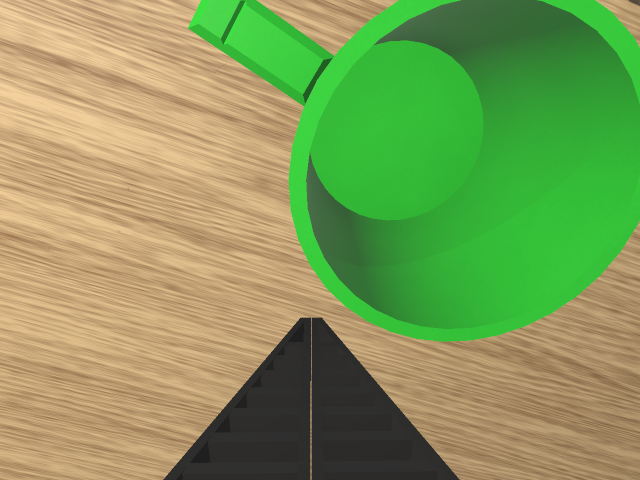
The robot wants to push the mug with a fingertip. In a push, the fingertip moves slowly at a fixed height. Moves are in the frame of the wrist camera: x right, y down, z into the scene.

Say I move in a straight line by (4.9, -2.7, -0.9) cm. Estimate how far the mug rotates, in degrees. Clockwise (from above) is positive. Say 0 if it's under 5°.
-46

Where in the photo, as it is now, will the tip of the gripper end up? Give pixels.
(503, 242)

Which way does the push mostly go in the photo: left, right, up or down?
right
